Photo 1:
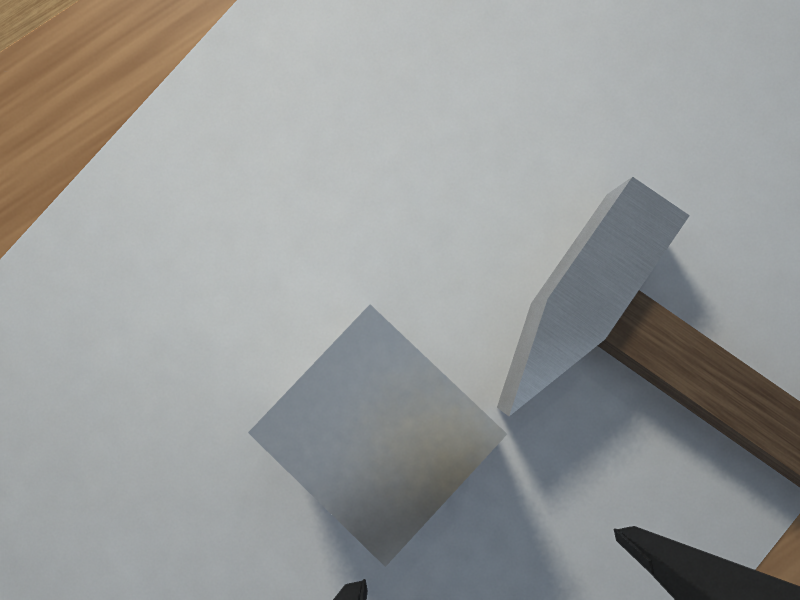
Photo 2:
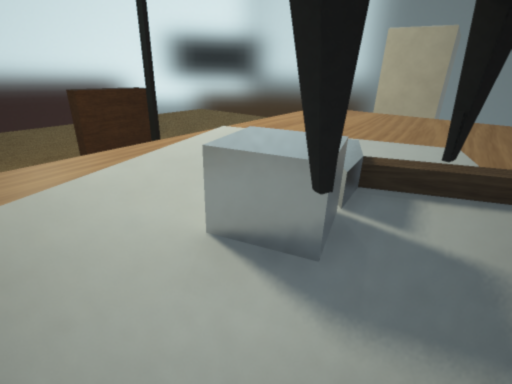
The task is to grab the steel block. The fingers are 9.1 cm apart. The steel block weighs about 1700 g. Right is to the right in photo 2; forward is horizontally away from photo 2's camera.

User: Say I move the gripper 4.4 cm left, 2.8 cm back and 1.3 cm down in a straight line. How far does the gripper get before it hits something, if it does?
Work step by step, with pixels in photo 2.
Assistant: Path of the gripper's tip: (396, 173) to (314, 223)
Height above the table: 4.4 cm to 3.1 cm
Nothing is in the way.
Answer: All the way
